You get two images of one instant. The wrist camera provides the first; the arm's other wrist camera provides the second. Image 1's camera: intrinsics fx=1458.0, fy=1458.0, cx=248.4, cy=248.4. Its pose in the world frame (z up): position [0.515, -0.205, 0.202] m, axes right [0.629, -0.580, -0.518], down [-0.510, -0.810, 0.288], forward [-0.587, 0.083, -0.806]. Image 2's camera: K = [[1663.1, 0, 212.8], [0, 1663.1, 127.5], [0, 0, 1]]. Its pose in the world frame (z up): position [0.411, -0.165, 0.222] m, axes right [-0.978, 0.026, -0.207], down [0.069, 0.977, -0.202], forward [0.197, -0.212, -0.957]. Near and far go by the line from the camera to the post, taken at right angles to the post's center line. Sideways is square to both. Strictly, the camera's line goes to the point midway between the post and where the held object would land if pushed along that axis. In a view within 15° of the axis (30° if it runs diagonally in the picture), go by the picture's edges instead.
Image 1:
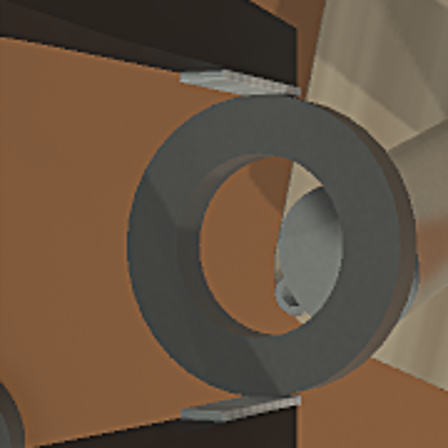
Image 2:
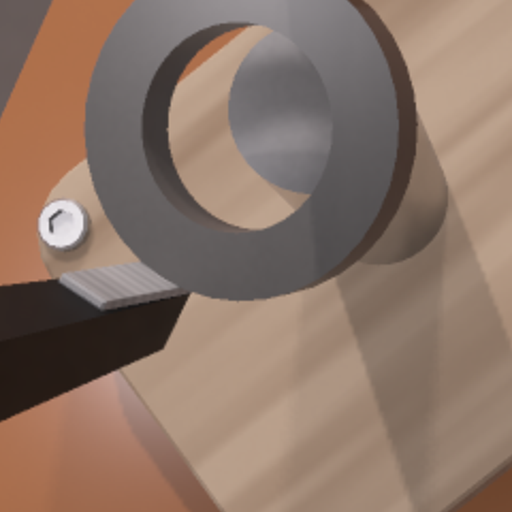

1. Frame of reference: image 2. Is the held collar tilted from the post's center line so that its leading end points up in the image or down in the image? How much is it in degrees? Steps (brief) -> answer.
Leading end at (258,127)
10 mm back along its center line: (205,127)
If it were straight, that would be at (235,101)
The difference has a component of 23.2 px down in the image
At about 12.5 px/mm, that's 23.2 / 12.5 = 1.9 mm
Its back end leans asin(1.9 / 10) = 11° that way, so its leading end points up in the image
Answer: up, 11 degrees

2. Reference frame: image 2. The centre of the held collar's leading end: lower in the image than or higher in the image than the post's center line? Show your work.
Leading end at (258,127), post at (316,105)
Gap along the axis ≈ 12.9 mm
Pushed straight on, it lands at (284,156)
Its miss has a component of 49.8 px down in the image
Scale that way ≈ 10.72 px/mm
Offset = 49.8 / 10.72 = 4.6 mm
Answer: lower

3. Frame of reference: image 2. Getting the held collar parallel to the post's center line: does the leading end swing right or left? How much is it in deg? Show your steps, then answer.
Leading end at (258,127)
10 mm back along its center line: (205,127)
If it were straight, that would be at (235,101)
The difference has a component of 30.9 px left
At about 12.54 px/mm, that's 30.9 / 12.54 = 2.5 mm
Its back end leans asin(2.5 / 10) = 14° that way, so its leading end points right
Answer: left, 14 degrees
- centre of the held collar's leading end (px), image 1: (278,245)
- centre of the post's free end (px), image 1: (347,261)
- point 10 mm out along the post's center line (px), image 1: (300,291)
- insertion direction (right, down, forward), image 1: [0.52, -0.29, 0.81]
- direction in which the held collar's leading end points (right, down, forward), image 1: [0.44, 0.00, 0.90]
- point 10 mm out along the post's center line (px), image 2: (299,80)
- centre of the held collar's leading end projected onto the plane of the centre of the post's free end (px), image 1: (341,209)

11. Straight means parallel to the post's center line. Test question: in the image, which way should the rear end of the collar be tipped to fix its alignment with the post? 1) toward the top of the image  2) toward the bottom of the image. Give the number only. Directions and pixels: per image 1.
2

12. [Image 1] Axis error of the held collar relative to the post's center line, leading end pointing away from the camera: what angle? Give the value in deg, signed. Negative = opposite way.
+14

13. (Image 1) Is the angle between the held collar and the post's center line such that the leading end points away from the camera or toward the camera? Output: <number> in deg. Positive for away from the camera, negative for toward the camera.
+14
